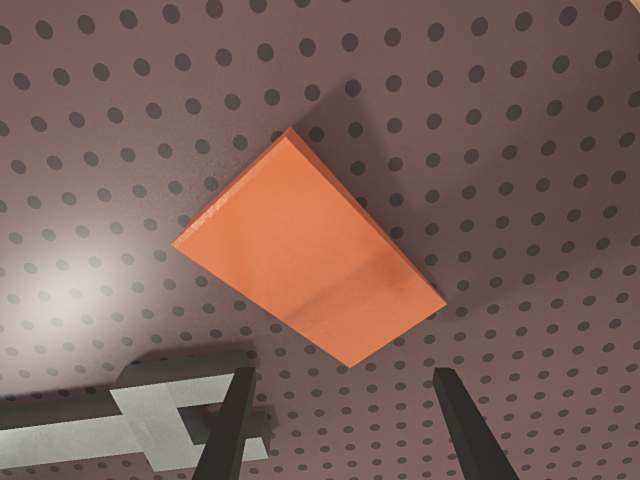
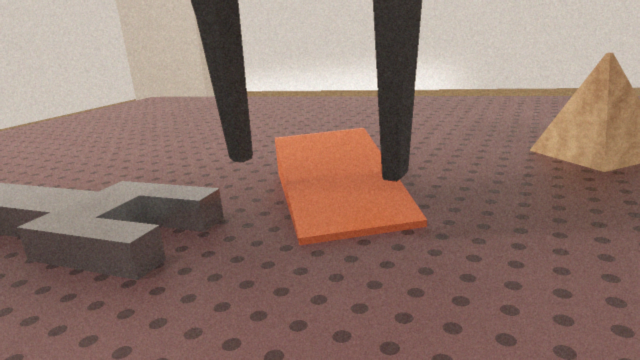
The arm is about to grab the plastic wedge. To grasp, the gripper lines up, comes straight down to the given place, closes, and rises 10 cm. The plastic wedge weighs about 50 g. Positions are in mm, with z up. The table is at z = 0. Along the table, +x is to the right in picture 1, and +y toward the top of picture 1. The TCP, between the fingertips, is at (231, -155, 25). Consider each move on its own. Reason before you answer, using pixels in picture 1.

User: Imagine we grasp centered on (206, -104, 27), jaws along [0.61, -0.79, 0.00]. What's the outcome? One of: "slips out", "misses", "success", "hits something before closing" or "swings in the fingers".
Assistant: Open fingertips: (188, 168) and (331, 321)
Their height above the table: 27 mm
Way in: clear.
Between the pads: nothing. They close 6 mm short of it.
Answer: misses

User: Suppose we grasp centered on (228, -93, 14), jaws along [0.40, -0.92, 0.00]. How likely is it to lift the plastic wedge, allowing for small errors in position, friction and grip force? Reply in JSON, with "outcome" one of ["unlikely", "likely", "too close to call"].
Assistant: Open fingertips: (293, 104) and (371, 282)
Their height above the table: 14 mm
Way in: clear.
The fingers overlap it by 6 mm from their tips.
They meet a corner or a slope.
That's too steep for friction to hold.
Answer: {"outcome": "unlikely"}
